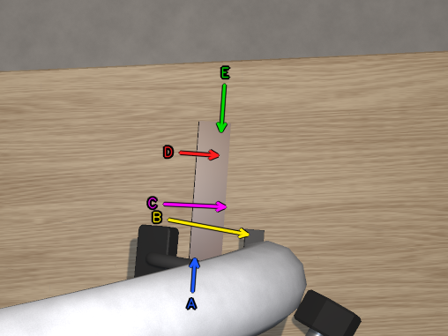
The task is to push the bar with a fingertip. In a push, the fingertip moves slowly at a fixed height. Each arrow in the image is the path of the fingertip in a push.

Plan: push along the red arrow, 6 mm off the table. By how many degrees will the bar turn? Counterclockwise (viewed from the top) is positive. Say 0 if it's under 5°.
-15
